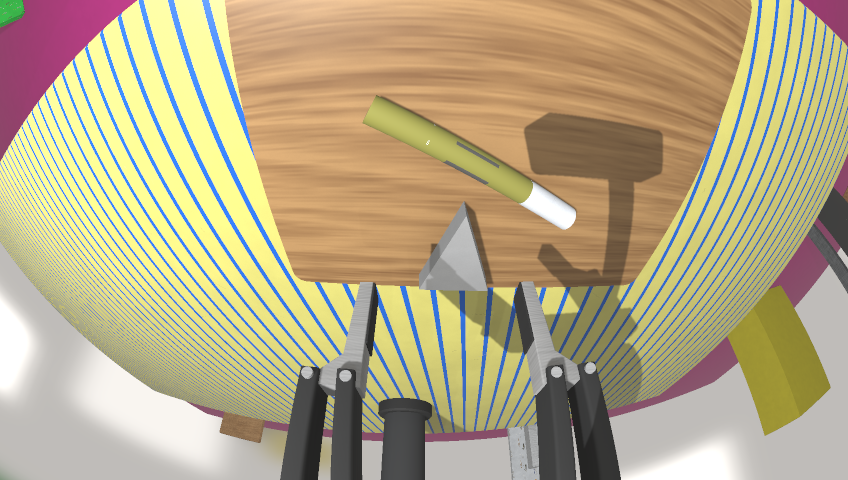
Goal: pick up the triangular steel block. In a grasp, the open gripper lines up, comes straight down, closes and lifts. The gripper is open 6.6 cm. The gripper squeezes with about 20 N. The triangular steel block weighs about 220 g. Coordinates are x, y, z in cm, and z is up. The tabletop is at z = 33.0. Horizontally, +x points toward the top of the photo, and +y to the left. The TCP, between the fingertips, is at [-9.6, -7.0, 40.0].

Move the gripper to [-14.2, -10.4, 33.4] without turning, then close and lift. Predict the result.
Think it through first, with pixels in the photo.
Open fingertips: [440, 257] and [529, 257]
Their height above the table: 0.4 cm
Way in: a finger hits the triangular steel block at [439, 274].
Answer: A finger hits the triangular steel block on the way in.

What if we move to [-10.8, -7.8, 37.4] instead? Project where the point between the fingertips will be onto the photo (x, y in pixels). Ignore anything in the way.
[458, 266]

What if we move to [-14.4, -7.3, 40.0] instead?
[447, 341]

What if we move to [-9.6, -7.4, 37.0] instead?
[451, 247]

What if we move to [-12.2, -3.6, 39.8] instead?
[379, 316]
